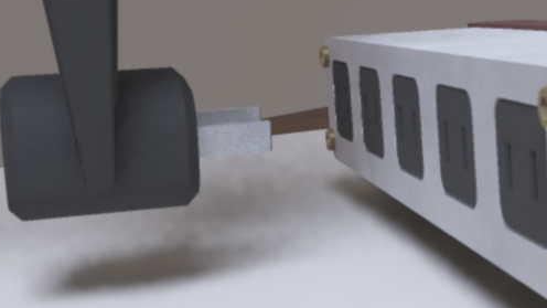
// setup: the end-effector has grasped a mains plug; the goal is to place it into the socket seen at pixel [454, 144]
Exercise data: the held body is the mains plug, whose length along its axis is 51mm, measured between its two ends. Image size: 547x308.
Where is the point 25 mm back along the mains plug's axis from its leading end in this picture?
[142, 137]

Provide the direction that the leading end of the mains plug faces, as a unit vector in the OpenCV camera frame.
[0.93, -0.08, 0.35]

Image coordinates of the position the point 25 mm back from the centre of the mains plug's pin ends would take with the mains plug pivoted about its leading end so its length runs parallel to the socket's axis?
[141, 139]

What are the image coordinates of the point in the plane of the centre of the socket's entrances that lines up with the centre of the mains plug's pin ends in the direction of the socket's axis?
[401, 116]

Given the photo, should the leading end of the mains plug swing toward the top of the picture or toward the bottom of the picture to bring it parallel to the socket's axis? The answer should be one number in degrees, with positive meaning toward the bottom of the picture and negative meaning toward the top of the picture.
-1

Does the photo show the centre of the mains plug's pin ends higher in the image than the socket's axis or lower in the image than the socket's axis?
Higher

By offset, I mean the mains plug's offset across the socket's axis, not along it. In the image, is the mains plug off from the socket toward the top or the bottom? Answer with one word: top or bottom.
top

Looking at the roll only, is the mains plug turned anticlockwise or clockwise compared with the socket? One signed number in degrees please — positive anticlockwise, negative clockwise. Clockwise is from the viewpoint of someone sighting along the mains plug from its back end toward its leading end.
-9

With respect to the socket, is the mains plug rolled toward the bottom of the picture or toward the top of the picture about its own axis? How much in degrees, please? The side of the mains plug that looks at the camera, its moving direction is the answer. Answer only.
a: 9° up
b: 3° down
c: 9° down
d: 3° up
c

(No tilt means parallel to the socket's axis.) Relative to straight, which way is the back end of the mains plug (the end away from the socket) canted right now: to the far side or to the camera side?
Camera side

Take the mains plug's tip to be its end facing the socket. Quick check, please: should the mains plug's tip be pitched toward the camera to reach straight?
Yes

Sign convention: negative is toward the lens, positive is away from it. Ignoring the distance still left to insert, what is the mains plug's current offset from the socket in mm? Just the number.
43.9

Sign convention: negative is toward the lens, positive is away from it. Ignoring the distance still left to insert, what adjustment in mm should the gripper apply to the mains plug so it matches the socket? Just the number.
-43.9
